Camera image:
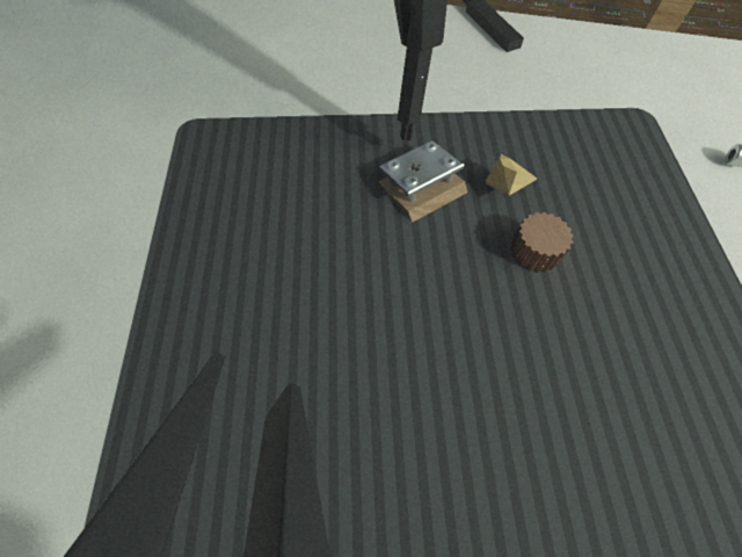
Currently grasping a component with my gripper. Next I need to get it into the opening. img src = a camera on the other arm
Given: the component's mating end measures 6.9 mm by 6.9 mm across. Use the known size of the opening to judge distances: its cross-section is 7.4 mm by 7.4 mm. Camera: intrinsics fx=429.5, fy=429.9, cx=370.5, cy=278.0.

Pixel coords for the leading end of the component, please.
[405, 138]

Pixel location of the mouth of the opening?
[414, 167]

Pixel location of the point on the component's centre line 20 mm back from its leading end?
[411, 104]

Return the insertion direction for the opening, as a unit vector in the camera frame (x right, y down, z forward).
[0.08, 0.59, 0.80]

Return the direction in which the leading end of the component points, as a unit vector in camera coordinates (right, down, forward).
[-0.08, 0.67, 0.74]

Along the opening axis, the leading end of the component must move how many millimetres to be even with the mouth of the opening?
2.9 mm

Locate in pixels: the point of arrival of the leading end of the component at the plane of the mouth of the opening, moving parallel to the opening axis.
[405, 142]

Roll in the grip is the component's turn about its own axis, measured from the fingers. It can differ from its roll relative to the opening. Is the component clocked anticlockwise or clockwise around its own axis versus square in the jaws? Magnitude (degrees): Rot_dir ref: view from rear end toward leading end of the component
Can't tell exactly from this view: somewhere between 0.0° and 33.0° anticlockwise. I'd look again from closer, or from another side.

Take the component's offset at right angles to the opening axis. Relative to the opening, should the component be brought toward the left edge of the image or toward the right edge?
It should be brought toward the right edge.

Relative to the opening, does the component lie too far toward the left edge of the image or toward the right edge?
It lies too far toward the left edge.

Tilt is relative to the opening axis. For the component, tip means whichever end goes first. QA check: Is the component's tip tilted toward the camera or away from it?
The tip is tilted 5.9° toward the camera.

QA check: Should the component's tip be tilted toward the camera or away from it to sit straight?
The tip should be tilted 5.9° away from the camera.

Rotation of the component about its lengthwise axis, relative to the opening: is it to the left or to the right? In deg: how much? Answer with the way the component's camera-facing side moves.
Can't tell exactly from this view: somewhere between 13.0° right and 46.0° right. I'd look again from closer, or from another side.

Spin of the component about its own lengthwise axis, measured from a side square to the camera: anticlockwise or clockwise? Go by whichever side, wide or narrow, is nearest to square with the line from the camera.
clockwise

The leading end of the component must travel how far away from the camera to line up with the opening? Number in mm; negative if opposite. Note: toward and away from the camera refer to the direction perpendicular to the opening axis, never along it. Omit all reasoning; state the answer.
-22.2

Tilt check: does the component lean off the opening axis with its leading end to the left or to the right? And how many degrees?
9.0° left

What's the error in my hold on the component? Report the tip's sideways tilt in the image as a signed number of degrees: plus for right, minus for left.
-9.0°
